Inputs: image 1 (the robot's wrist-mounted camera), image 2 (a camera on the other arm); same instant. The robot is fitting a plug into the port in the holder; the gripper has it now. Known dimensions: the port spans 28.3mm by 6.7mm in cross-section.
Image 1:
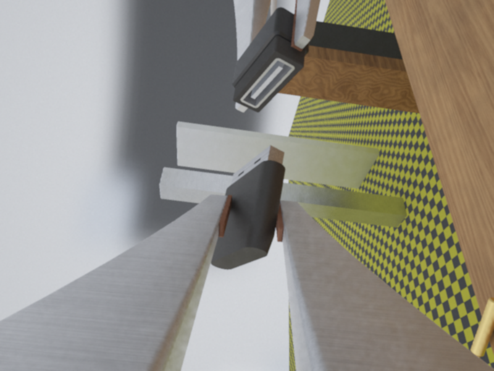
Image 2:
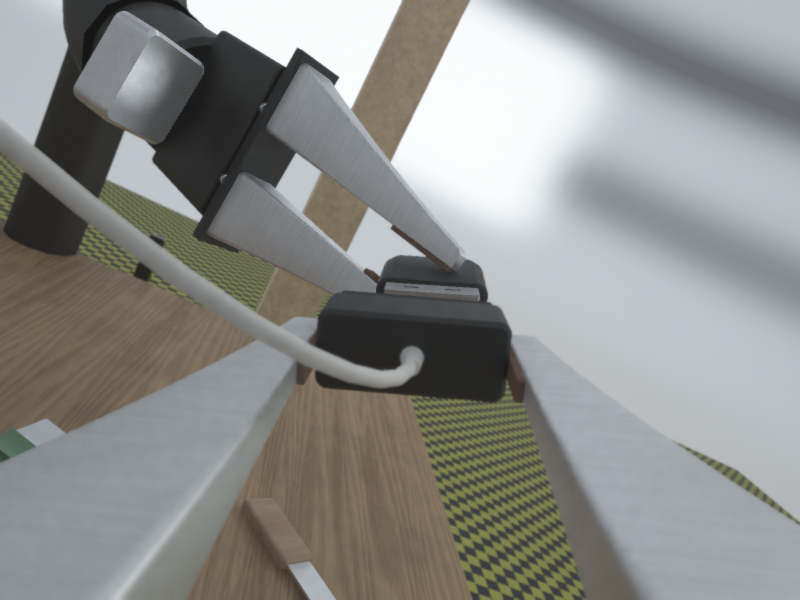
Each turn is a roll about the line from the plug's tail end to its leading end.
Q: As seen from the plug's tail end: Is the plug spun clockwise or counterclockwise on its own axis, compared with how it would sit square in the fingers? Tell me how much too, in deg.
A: clockwise, 29.2°
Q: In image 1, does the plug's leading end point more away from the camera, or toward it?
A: away
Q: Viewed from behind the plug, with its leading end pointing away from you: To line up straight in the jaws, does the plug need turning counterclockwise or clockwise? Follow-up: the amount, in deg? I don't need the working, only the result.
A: counterclockwise, 29.2°
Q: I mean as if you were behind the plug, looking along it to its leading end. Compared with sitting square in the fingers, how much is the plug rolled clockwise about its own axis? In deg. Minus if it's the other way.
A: 29.2
